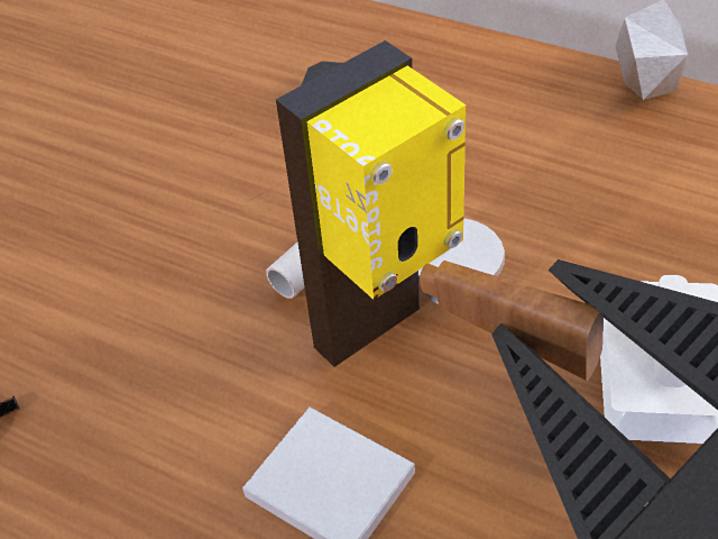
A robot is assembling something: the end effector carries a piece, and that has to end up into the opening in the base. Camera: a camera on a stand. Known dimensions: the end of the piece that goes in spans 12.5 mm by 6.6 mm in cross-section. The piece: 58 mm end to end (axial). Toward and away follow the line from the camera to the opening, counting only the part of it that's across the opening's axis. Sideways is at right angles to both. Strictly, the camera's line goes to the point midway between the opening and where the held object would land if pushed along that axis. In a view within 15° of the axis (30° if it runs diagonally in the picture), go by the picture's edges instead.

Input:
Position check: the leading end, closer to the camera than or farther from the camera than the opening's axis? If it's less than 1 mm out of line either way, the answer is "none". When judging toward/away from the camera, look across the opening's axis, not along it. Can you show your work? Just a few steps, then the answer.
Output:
Leading end at (425, 277), opening at (407, 244)
Gap along the axis ≈ 8.0 mm
Pushed straight in, it lands at (409, 264)
Its miss has a component of 13.6 px farther from the camera
Scale that way ≈ 1.63 px/mm
Offset = 13.6 / 1.63 = 8.3 mm
Answer: farther
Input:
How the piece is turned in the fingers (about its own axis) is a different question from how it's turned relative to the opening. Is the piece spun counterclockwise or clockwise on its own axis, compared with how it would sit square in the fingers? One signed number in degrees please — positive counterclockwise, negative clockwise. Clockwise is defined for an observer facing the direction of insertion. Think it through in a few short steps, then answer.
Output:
Across its leading end, its midline runs from (420, 285) to (429, 270)
Square in the fingers, that would run from (421, 286) to (429, 268)
So it's rolled about 23° clockwise
Answer: -23
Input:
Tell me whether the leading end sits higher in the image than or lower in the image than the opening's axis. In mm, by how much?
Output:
lower, 4.7 mm
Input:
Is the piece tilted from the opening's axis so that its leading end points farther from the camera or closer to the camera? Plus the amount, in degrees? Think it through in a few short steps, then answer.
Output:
If it were straight, the piece would be seen about 60° from end-on
It's seen about 69° from end-on
Its back end leans 69 - 60 = 9° farther from the camera, so its leading end points closer to the camera
Answer: closer, 9°
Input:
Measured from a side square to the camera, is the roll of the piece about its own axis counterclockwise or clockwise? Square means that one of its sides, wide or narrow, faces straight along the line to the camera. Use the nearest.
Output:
clockwise
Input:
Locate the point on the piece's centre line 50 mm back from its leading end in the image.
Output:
(569, 335)
